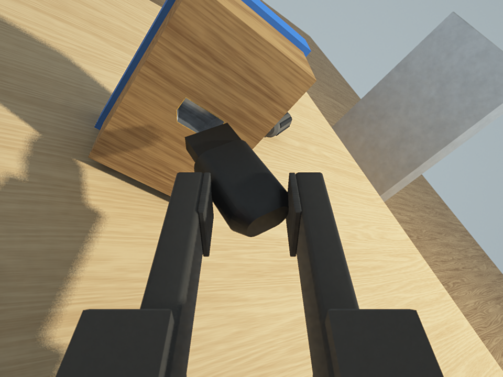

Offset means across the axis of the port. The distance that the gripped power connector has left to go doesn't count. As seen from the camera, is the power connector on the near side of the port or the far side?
far
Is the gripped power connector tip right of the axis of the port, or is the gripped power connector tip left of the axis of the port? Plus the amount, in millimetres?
Right, 4.5 mm
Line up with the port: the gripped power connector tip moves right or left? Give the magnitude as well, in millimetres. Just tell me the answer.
Left, 4.5 mm
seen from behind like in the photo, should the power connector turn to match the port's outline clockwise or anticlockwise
clockwise
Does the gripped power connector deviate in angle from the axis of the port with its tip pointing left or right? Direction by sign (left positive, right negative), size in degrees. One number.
28.0
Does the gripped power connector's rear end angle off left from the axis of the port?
No
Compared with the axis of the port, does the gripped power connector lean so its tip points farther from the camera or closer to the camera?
Closer
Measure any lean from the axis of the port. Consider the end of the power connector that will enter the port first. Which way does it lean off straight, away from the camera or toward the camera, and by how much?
Toward the camera, 5.7°
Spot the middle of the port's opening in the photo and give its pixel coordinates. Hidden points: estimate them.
(198, 120)
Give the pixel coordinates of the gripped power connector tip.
(206, 139)
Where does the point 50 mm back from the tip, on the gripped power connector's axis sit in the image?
(265, 218)
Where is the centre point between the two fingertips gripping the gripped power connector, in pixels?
(249, 195)
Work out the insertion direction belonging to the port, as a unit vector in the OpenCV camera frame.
[-0.07, -0.66, 0.74]
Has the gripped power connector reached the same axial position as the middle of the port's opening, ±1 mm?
No
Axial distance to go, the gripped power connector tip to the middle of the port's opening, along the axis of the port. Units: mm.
12.4 mm
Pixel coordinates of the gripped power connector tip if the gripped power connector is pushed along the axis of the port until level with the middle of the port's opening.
(207, 125)
